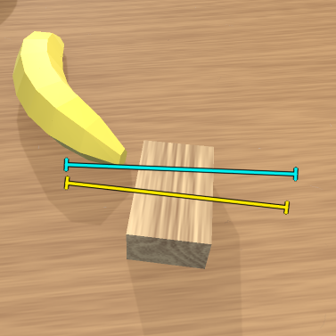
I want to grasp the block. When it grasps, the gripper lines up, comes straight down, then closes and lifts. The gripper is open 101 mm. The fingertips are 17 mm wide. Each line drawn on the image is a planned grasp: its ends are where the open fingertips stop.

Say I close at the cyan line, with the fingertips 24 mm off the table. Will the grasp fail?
Yes
